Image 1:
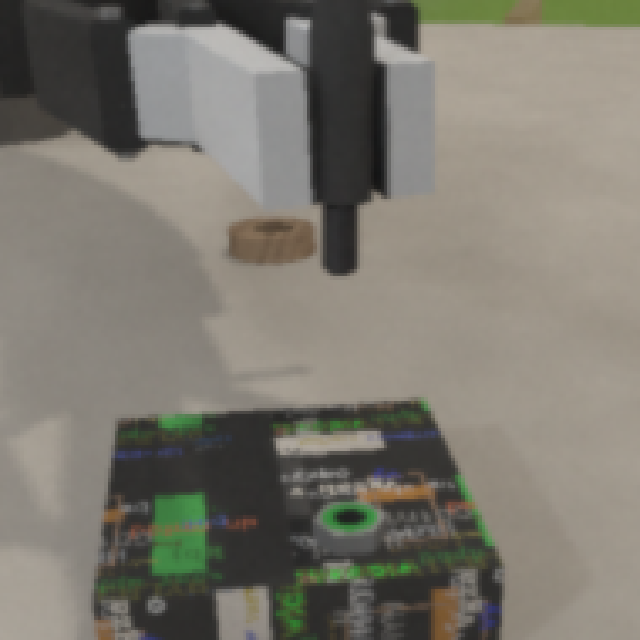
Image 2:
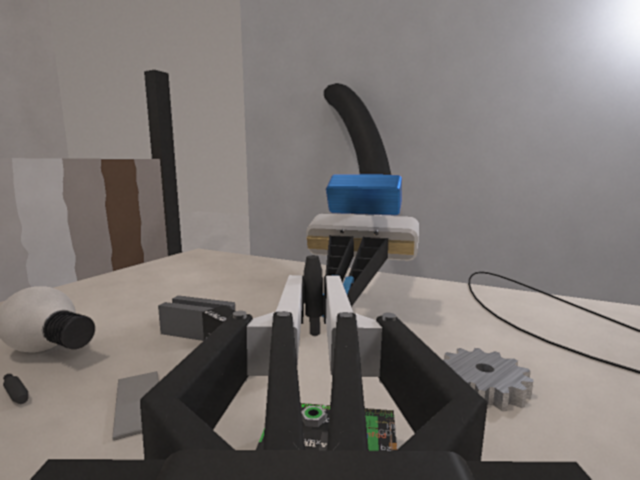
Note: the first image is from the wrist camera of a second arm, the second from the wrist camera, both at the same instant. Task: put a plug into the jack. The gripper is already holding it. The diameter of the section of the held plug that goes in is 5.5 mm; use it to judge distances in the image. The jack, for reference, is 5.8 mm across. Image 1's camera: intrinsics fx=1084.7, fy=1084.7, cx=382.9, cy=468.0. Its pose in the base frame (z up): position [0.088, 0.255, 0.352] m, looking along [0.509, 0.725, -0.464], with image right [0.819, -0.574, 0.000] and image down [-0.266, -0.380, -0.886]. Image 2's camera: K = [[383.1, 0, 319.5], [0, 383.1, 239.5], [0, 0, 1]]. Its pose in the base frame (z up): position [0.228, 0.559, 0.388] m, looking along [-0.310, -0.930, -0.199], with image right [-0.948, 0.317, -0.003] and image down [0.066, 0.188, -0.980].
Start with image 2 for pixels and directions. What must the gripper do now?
Move the plug 1.2 mm left and 1.1 mm towards the camera. Then guide it straight in.

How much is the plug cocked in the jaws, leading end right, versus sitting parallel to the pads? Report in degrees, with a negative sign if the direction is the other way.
3
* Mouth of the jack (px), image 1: [349, 517]
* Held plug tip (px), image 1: [340, 272]
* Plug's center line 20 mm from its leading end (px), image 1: [341, 135]
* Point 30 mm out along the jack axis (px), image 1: [347, 351]
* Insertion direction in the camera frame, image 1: [0.00, 0.89, 0.46]
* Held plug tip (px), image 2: [315, 334]
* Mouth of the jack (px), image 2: [313, 412]
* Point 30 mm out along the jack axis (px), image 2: [313, 360]
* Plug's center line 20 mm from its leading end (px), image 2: [313, 296]
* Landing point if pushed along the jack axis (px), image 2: [315, 411]
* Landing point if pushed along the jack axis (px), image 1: [345, 521]

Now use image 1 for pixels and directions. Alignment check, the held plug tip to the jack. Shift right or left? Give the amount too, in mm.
0.8 mm right

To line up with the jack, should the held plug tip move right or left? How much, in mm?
0.8 mm right
